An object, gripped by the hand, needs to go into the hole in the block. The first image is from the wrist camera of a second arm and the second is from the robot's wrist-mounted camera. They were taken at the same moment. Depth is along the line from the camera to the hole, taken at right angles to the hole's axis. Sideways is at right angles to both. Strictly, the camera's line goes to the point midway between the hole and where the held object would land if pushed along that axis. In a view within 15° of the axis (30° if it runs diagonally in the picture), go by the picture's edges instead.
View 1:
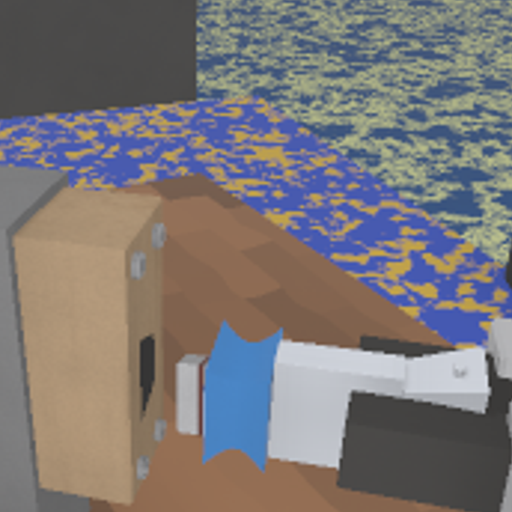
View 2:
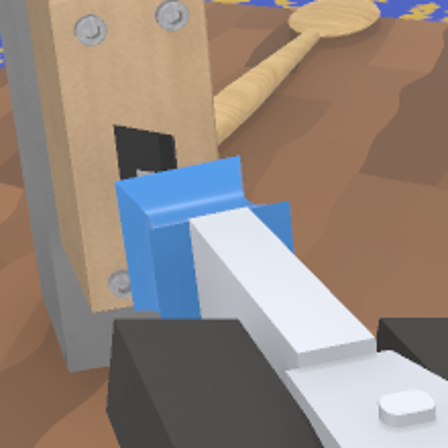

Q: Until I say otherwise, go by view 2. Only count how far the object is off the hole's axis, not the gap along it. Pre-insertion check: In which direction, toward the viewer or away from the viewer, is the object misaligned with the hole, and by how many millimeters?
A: Away from the viewer, 2.2 mm
